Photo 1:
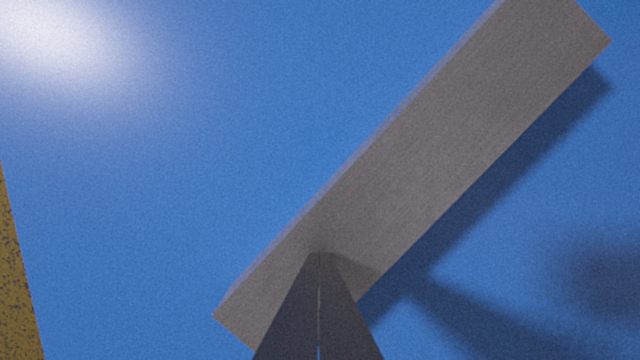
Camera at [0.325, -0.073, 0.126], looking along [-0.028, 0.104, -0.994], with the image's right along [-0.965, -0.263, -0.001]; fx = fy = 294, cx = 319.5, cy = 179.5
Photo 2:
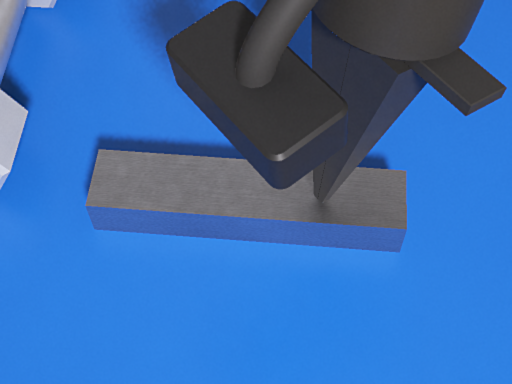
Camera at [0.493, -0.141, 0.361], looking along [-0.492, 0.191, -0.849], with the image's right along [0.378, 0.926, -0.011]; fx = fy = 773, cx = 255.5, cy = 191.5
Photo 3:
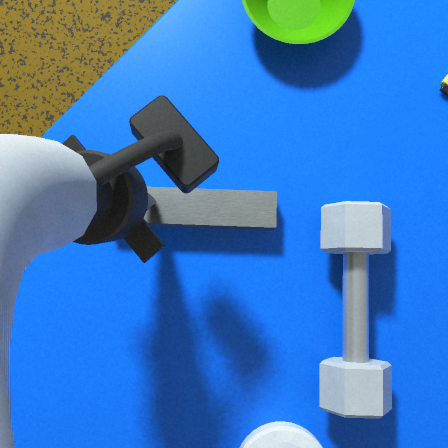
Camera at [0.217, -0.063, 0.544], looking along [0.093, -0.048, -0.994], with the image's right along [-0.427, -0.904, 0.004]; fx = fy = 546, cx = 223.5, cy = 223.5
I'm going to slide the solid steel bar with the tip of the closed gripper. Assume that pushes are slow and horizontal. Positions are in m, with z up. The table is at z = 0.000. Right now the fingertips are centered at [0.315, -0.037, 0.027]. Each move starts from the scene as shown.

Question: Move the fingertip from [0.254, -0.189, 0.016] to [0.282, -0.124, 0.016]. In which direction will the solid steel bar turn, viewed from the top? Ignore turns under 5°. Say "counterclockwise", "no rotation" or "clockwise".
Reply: no rotation

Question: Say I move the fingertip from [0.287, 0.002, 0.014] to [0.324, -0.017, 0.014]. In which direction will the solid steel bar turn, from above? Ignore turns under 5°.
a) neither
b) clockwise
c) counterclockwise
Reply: b
